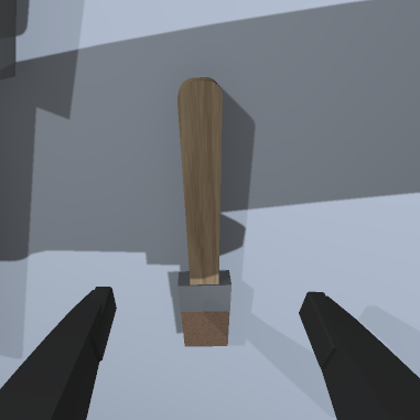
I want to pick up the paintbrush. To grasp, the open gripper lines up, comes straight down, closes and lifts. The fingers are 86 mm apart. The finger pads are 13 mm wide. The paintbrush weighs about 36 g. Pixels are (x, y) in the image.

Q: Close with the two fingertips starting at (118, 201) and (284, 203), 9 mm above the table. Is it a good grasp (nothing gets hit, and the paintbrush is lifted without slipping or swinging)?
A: Yes
